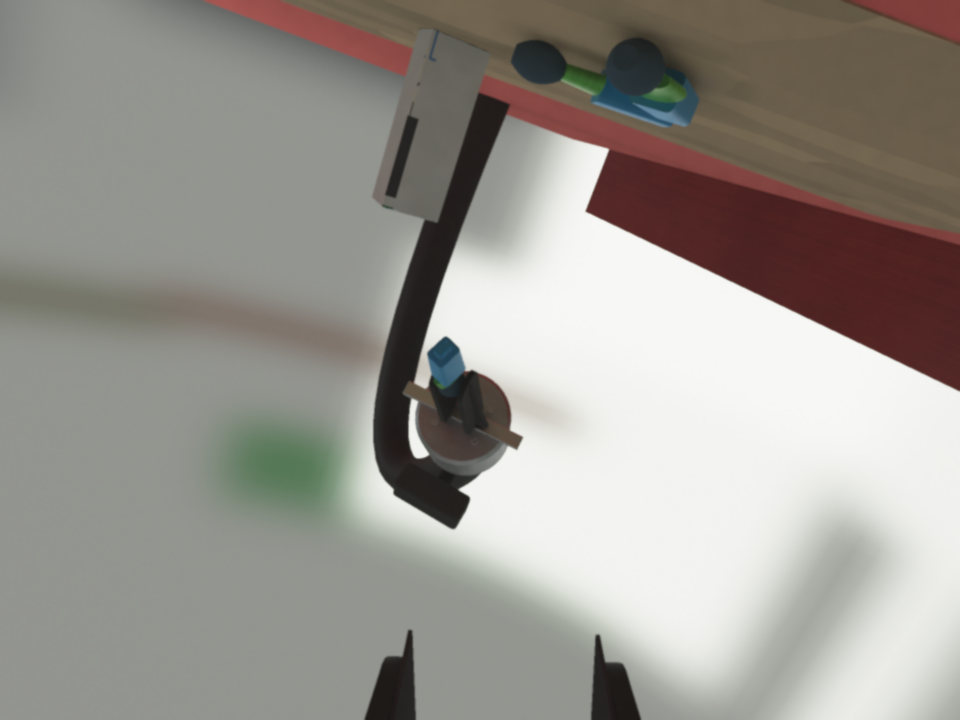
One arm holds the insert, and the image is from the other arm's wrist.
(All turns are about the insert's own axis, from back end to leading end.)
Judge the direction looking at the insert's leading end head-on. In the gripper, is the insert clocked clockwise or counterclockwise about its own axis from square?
Clockwise
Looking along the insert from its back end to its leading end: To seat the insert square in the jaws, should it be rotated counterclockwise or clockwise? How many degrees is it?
18° clockwise
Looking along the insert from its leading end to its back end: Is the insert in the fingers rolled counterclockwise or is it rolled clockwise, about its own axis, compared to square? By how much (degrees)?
18° clockwise
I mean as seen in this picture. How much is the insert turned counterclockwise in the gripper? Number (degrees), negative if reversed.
-18
